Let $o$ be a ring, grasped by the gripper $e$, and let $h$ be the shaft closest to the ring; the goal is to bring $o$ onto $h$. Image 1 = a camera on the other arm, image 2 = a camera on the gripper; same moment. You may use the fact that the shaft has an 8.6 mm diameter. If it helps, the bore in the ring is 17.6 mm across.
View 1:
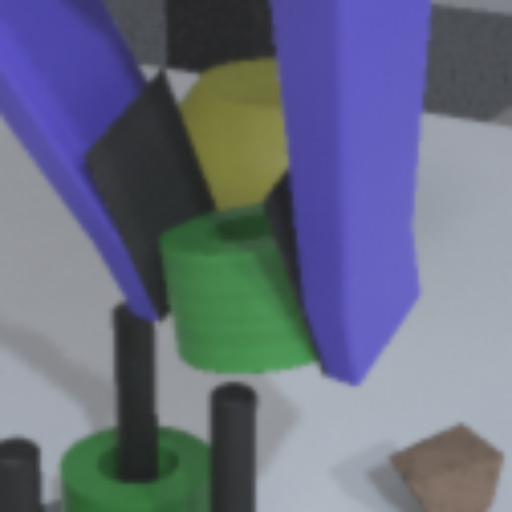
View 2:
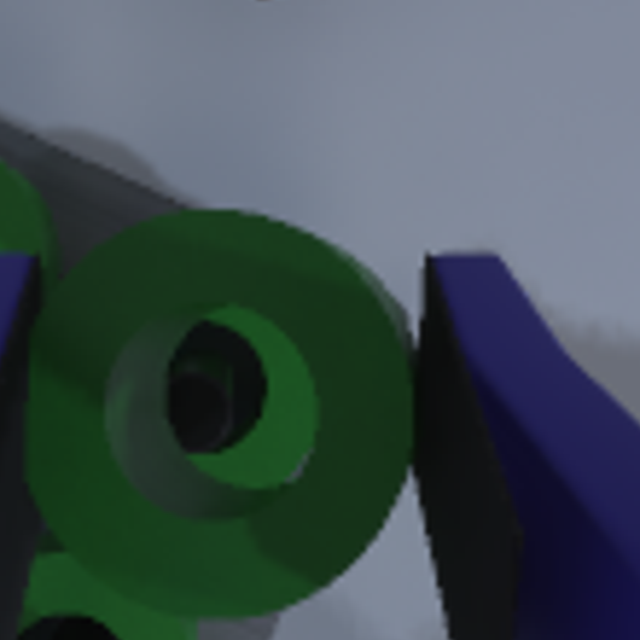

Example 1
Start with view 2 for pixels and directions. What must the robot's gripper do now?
Swing the ring's rear end 10.8 deg to the right, pivoting on its leading end. Shift the ring 6.2 mm to the left. Then push it straight on.
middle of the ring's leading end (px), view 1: [271, 340]
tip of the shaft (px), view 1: [233, 391]
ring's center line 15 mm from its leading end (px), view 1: [259, 258]
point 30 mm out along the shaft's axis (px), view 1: [233, 235]
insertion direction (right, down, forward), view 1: [-0.01, 0.91, 0.41]
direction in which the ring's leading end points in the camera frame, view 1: [0.13, 0.95, 0.29]
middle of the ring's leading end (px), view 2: [253, 394]
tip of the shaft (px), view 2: [192, 413]
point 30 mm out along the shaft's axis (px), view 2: [180, 447]
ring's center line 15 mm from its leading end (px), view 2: [222, 406]
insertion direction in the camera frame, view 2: [0.00, 0.09, 1.00]
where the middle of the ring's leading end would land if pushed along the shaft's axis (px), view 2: [251, 386]
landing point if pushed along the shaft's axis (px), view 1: [270, 395]
